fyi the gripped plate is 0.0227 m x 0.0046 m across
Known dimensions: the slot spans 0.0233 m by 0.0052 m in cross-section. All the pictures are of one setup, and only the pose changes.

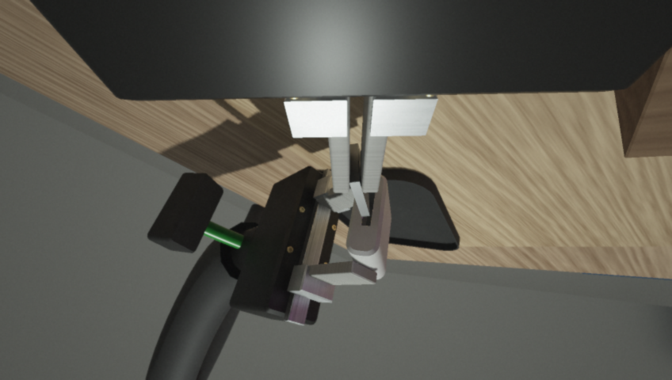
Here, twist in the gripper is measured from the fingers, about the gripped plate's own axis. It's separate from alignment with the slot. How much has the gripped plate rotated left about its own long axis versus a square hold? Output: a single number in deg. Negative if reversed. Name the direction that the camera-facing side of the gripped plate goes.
-0.1
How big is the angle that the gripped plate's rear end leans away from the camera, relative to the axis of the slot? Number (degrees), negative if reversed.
-1.3
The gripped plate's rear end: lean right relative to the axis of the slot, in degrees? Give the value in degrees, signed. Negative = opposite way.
-1.1
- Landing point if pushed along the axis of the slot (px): (366, 205)
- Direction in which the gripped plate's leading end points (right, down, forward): [0.23, 0.51, 0.83]

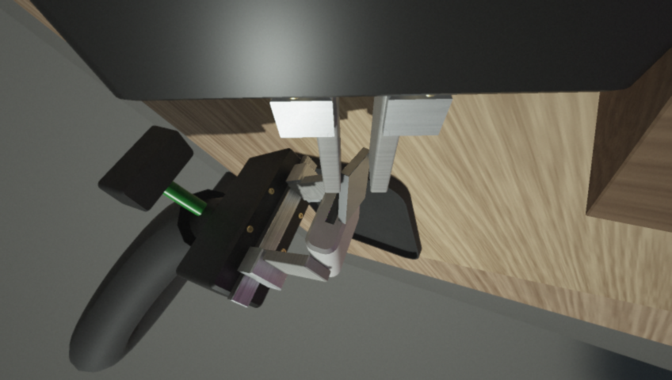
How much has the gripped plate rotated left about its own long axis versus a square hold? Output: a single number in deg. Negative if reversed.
30.1
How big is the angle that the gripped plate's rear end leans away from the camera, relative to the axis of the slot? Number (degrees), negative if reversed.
12.1
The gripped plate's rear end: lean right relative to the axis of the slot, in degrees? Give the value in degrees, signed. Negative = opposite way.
3.3
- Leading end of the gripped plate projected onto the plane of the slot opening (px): (352, 211)
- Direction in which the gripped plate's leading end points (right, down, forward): [-0.02, 0.69, 0.72]

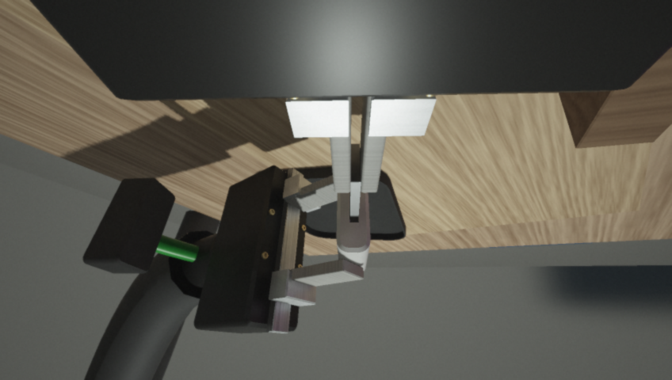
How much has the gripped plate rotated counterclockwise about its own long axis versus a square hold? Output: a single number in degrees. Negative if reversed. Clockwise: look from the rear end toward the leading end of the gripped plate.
0.0
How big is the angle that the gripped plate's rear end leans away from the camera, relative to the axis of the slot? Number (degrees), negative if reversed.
0.0
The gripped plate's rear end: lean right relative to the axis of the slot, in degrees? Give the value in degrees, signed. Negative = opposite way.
0.0
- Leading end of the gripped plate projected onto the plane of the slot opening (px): (353, 204)
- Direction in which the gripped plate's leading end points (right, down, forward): [0.04, 0.52, 0.85]

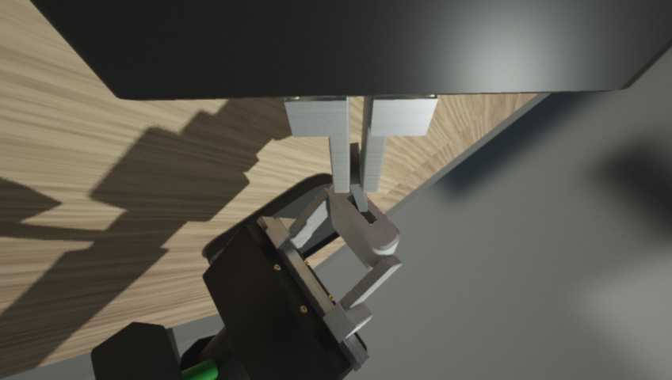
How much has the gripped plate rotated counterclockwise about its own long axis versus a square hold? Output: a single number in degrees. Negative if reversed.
0.5
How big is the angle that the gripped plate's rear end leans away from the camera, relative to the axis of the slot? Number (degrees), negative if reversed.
-7.5
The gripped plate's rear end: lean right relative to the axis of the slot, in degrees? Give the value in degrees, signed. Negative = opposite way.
-8.7
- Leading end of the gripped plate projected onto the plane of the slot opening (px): (362, 203)
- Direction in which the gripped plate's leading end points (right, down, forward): [0.21, 0.42, 0.89]

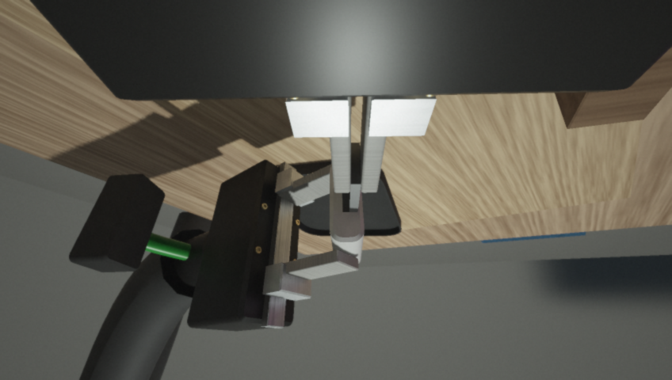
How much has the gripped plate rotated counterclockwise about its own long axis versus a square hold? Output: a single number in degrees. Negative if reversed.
0.0
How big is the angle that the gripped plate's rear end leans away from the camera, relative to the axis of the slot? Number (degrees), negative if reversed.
-6.1
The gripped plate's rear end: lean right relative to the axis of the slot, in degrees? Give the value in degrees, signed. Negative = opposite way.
0.7
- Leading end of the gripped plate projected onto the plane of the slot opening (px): (353, 195)
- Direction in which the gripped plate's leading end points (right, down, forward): [0.03, 0.43, 0.90]

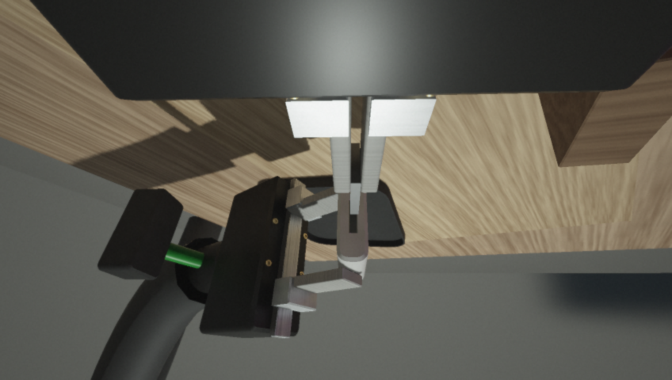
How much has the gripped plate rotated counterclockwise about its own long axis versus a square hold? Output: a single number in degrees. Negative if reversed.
0.0
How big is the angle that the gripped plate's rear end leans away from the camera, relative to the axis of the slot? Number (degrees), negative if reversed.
-4.6
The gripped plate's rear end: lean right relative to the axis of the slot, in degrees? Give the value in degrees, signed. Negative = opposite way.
0.2
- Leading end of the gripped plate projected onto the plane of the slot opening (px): (353, 211)
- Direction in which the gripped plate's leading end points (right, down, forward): [0.04, 0.47, 0.88]

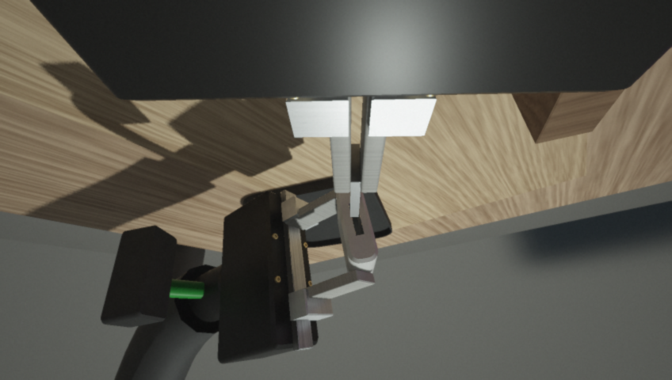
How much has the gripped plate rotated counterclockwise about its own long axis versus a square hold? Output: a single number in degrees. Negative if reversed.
0.0
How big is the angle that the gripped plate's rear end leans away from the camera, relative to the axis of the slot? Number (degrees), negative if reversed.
0.0
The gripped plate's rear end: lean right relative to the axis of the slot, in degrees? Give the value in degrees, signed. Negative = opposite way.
0.0
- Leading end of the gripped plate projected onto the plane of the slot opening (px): (353, 217)
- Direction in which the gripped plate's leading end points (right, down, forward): [0.04, 0.52, 0.85]

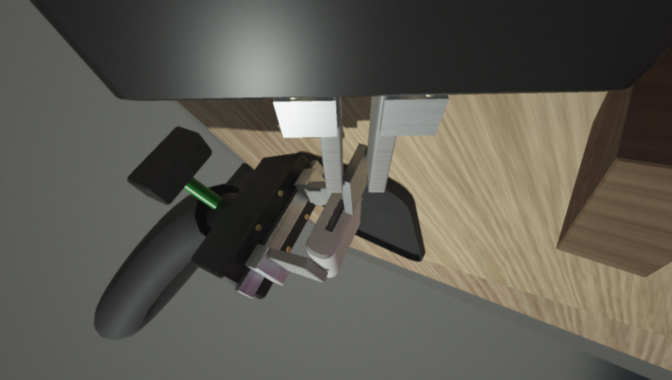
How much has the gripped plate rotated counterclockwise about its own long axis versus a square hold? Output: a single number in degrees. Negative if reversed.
-23.1
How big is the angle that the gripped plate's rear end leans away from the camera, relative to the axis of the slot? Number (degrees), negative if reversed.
-0.7
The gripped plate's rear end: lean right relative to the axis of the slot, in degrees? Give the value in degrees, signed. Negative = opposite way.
-2.2
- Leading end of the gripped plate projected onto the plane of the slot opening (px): (356, 210)
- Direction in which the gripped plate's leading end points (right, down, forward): [0.09, 0.49, 0.87]
